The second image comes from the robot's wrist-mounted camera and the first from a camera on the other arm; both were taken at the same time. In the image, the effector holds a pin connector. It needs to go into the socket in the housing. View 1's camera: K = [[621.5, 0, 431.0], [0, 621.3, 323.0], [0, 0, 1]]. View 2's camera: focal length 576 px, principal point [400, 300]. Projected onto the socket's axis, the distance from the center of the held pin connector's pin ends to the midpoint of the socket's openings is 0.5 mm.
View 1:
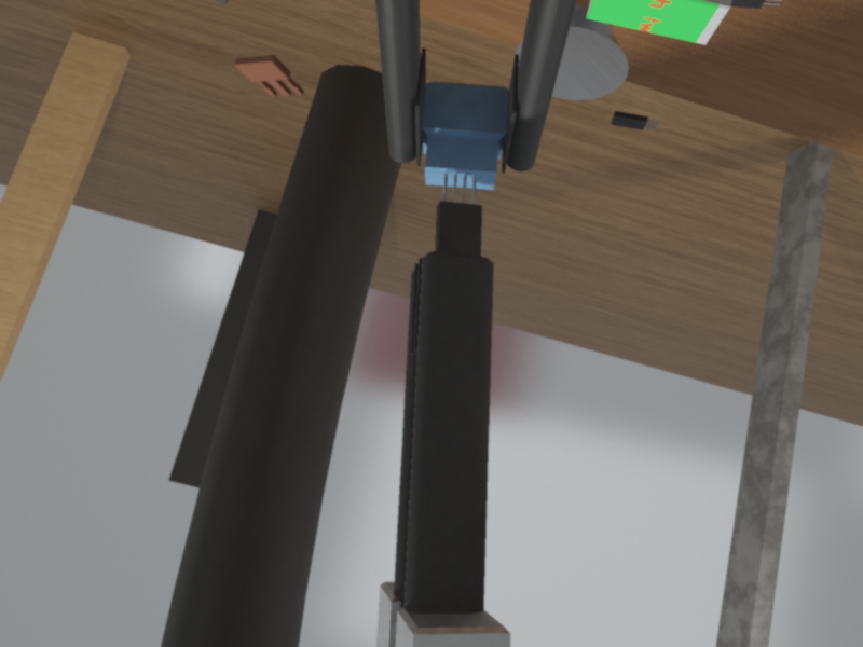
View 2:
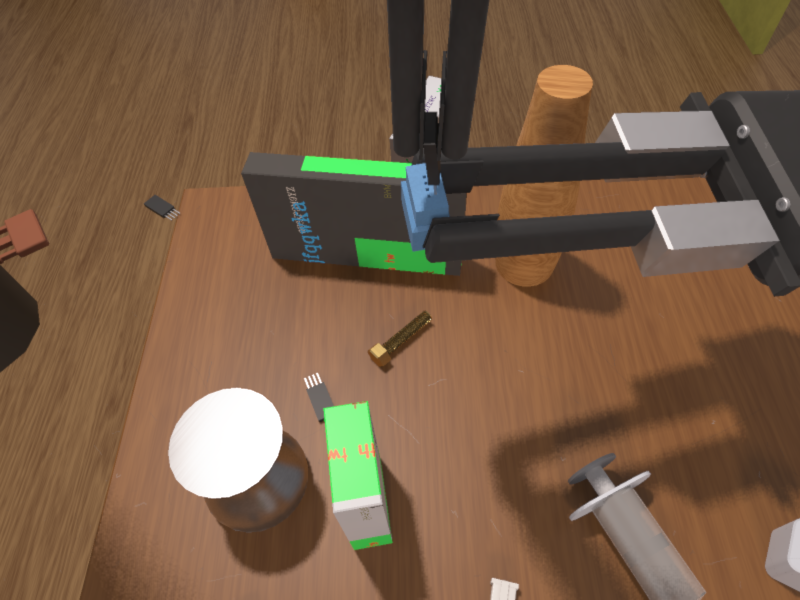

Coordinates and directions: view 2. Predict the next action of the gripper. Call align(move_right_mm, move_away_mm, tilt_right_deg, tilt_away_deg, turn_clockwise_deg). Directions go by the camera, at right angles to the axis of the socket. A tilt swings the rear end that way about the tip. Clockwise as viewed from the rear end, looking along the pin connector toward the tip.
align(-3.0, -0.7, 5, 4, -14)
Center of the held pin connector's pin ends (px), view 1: [460, 175]
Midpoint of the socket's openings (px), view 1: [460, 178]
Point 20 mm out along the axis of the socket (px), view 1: [454, 251]
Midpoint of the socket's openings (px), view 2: [426, 186]
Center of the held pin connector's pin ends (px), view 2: [436, 183]
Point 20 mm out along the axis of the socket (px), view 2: [428, 146]
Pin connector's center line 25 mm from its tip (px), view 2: [431, 136]
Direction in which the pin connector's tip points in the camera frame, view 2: [0.11, 0.35, 0.93]
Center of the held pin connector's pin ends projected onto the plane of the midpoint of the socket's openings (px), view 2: [435, 184]
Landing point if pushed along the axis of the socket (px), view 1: [460, 173]
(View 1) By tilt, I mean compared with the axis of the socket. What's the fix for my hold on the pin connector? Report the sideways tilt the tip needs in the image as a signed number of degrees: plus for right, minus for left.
2.8°
